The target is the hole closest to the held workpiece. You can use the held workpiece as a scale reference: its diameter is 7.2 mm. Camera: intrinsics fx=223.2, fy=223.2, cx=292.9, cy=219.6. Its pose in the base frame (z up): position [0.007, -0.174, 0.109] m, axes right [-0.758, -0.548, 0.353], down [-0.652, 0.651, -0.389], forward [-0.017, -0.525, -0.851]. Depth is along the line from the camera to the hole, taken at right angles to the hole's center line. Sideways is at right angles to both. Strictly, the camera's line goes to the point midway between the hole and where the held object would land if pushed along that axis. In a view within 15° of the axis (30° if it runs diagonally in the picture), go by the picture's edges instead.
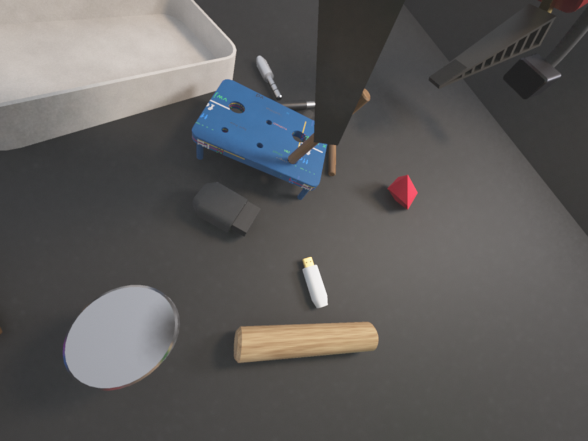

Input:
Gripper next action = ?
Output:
Tilt the held workpiece's top 14° left, pivoting on its tip. Move the held workpiece 0.6 mm right and 2.9 mm away from the camera. Then slide it straight in.
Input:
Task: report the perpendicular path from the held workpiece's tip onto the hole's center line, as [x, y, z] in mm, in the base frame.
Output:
[0.1, -2.9, 0.0]
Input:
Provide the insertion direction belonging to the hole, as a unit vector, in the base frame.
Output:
[0.00, 0.00, -1.00]
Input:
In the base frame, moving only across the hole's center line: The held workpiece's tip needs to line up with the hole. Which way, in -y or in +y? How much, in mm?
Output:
-y, 2.9 mm
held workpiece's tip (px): [291, 160]
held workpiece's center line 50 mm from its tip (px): [338, 118]
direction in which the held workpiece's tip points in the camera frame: [-0.56, 0.28, 0.78]
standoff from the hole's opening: 2.3 mm
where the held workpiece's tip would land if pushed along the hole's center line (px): [290, 161]
